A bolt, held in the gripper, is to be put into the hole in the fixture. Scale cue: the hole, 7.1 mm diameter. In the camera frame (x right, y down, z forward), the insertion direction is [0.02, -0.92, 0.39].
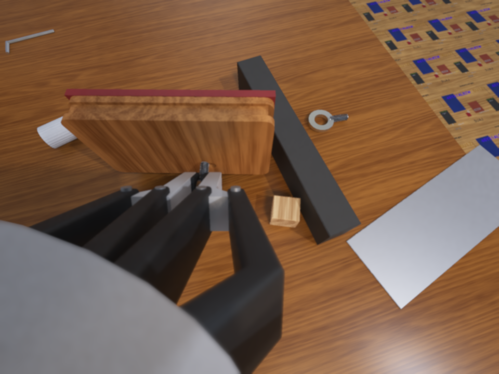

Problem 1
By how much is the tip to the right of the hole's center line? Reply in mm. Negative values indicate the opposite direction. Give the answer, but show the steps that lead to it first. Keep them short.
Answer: Tip at (204, 163), hole at (211, 165)
Gap along the axis ≈ 2.5 mm
Pushed straight in, it lands at (205, 160)
Its miss has a component of 6.3 px to the left
Scale that way ≈ 1.48 px/mm
Offset = 6.3 / 1.48 = 4.3 mm
So: -4.3
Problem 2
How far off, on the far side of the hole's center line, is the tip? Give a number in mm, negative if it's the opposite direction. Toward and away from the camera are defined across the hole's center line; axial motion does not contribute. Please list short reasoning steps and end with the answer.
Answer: Tip at (204, 163), hole at (211, 165)
Gap along the axis ≈ 2.5 mm
Pushed straight in, it lands at (205, 160)
Its miss has a component of 4.5 px nearer to the camera
Scale that way ≈ 0.68 px/mm
Offset = 4.5 / 0.68 = 6.6 mm
So: -6.6
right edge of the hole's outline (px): (216, 165)
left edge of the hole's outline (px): (206, 164)
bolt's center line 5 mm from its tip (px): (204, 170)
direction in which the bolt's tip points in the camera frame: [0.02, -0.93, 0.37]
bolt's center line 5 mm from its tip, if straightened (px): (204, 170)
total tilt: 1°
